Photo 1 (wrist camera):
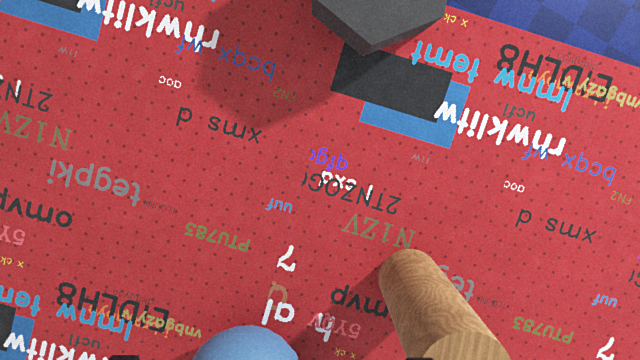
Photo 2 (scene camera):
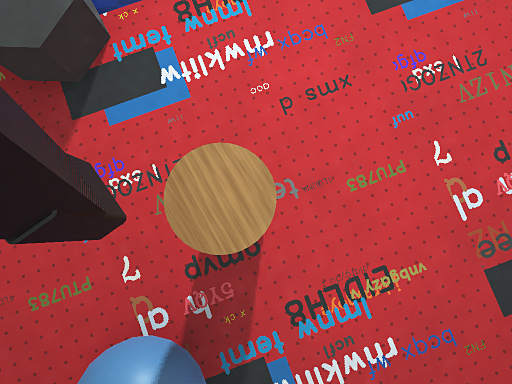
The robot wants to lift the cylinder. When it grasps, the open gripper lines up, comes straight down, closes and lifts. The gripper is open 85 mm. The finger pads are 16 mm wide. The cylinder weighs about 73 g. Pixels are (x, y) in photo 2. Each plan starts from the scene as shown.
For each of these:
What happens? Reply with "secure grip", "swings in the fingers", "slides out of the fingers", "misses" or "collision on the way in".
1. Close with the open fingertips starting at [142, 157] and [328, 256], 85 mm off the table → secure grip
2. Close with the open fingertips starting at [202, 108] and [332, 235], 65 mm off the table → slides out of the fingers
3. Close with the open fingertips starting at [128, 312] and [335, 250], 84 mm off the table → misses
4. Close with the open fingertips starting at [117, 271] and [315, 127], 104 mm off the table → secure grip
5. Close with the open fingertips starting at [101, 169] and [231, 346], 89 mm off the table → misses
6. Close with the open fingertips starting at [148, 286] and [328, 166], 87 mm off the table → secure grip
